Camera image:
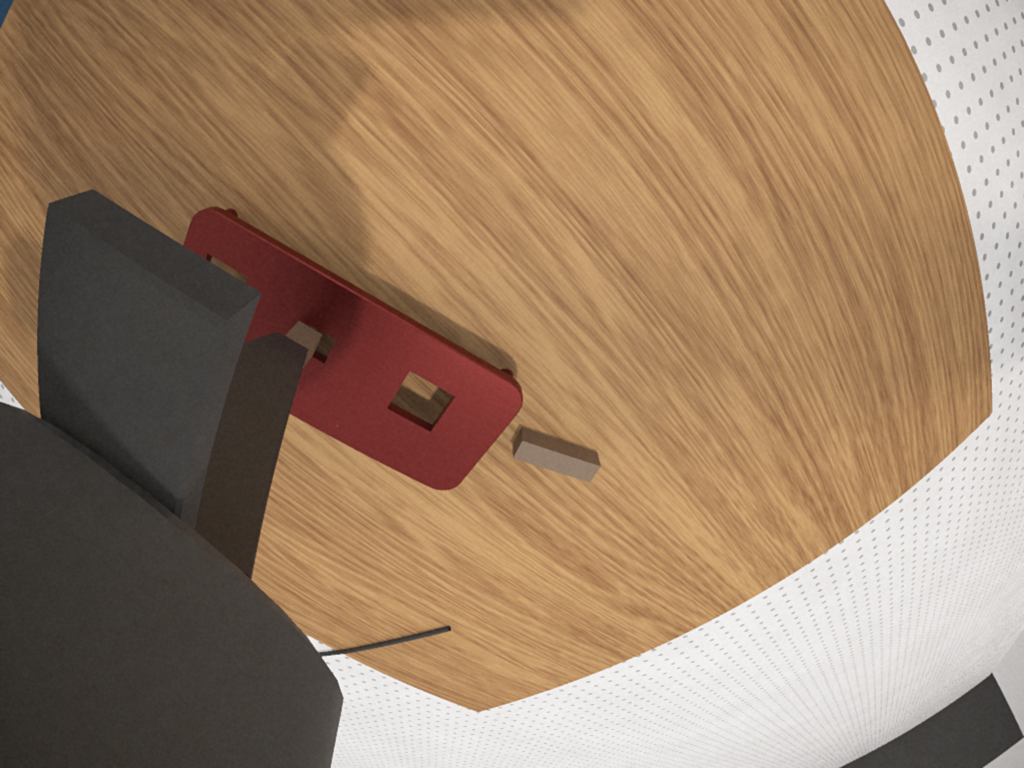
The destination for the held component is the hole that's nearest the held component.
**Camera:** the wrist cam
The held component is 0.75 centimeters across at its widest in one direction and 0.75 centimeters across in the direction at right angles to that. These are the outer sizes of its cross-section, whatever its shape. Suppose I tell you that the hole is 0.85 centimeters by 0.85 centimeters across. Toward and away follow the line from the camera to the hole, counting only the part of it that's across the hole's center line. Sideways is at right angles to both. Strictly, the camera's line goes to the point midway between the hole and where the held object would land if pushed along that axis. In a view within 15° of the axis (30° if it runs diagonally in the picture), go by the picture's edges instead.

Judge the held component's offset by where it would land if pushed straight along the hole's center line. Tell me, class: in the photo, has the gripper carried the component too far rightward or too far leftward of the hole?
It has carried it too far leftward.
